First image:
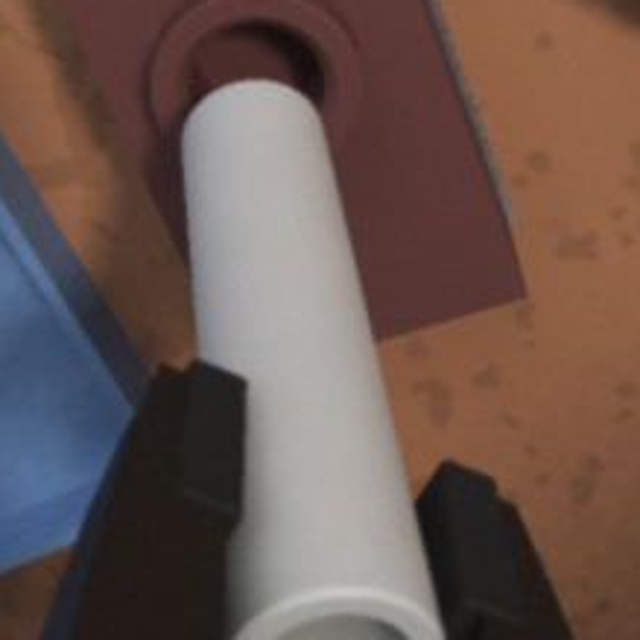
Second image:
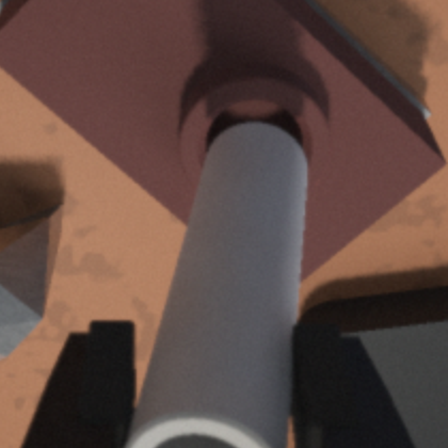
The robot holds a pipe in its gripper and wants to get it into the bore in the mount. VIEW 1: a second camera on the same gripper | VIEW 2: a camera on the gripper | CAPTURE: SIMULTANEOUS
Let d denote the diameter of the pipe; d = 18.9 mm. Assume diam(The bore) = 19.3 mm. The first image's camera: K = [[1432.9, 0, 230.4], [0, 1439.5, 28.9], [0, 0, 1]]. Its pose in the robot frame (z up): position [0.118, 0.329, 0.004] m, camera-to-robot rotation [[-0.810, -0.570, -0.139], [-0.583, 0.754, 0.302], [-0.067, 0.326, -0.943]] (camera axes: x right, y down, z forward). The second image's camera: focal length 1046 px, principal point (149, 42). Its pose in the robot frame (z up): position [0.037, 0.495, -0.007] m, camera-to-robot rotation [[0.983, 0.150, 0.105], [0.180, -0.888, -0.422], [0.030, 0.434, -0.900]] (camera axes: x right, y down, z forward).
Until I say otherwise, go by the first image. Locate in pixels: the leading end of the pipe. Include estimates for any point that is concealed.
(252, 141)

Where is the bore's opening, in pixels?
(256, 92)

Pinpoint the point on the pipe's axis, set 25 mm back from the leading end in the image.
(271, 259)

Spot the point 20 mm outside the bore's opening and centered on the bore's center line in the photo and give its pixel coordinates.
(253, 163)

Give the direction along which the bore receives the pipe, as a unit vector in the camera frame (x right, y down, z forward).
[0.03, -0.41, 0.91]

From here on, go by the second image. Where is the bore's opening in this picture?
(254, 148)

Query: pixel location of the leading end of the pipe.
(256, 169)

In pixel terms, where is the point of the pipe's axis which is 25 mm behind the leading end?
(244, 238)

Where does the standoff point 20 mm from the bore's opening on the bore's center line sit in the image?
(261, 201)

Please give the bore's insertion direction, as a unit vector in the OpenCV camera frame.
[0.04, -0.37, 0.93]

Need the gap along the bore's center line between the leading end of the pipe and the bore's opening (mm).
11 mm

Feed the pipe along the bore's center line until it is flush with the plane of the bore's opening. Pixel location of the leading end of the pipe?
(252, 140)

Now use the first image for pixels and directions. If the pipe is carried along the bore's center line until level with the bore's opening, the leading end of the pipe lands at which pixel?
(254, 102)

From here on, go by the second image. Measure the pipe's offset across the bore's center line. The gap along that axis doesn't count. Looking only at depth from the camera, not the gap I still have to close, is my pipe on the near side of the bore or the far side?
It's on the near side.

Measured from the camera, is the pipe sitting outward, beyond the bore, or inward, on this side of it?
Inward

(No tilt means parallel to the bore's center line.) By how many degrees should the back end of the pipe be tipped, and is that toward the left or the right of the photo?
7.5°, toward the right.

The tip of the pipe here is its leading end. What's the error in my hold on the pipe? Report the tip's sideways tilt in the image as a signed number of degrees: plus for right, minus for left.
7.5°

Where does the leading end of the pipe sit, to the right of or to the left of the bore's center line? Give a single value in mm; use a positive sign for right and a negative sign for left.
0

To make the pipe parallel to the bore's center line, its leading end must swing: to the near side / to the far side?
Near side

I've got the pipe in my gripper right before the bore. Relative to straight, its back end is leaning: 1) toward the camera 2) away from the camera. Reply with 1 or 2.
1

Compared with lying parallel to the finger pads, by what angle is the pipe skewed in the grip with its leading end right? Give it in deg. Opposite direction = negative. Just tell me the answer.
8.2
